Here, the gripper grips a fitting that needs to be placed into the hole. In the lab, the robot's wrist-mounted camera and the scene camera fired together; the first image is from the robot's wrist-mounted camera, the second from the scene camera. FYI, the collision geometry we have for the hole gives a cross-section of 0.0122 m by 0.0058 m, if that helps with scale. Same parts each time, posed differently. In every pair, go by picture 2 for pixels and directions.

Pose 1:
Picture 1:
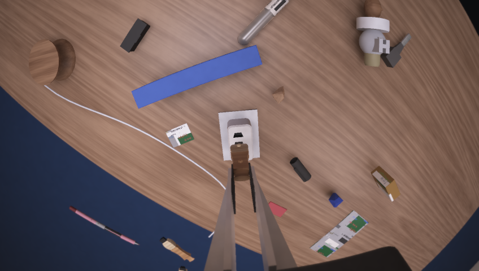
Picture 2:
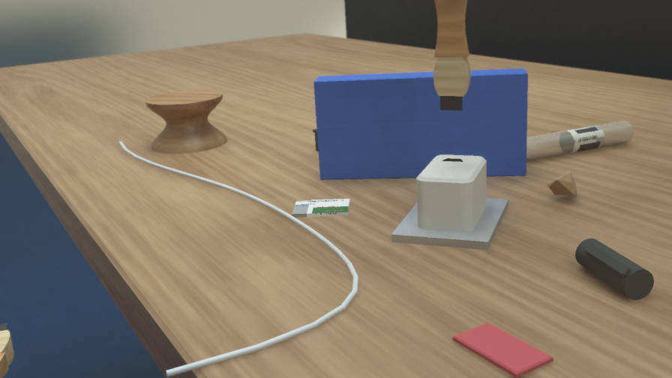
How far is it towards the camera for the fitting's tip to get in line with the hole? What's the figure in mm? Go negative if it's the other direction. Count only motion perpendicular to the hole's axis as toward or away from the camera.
0.0
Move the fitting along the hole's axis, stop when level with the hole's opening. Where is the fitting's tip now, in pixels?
(453, 160)

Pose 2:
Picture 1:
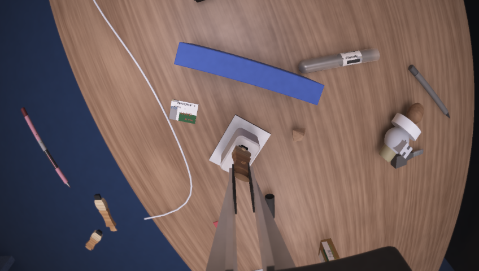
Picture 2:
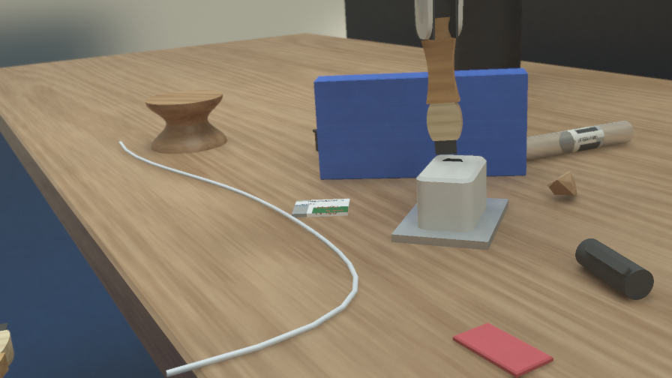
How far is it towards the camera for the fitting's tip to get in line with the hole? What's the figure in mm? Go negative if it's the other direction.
0.6
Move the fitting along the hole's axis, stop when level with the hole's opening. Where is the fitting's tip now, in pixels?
(447, 159)

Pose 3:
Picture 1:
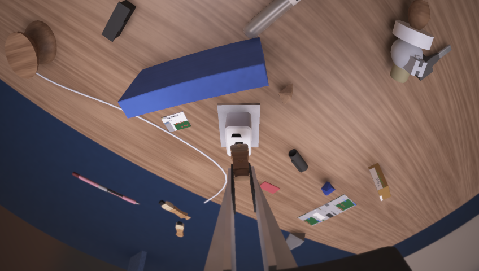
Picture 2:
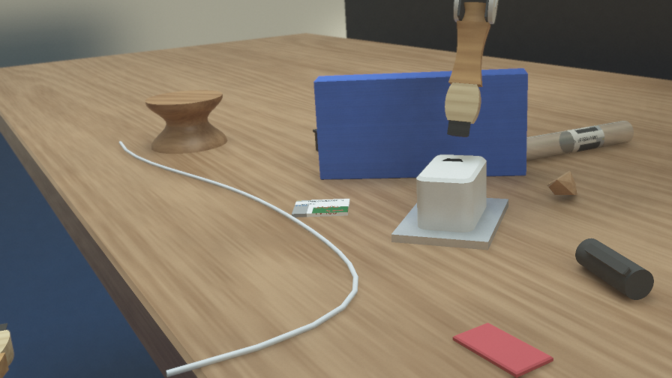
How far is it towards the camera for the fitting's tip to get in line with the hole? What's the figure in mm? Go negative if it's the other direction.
-1.0
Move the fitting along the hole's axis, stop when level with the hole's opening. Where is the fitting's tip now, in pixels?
(458, 160)

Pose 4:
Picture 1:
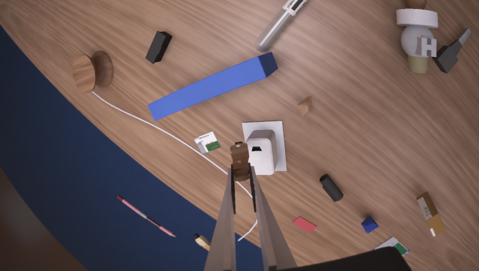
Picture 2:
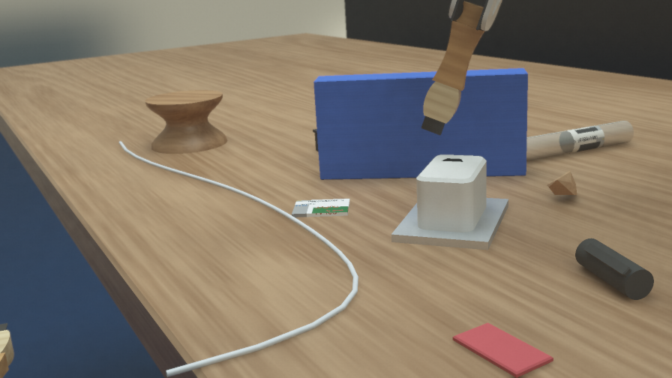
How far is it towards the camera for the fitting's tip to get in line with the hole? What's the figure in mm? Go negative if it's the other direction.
15.0
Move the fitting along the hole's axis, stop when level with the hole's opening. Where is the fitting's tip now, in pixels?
(432, 153)
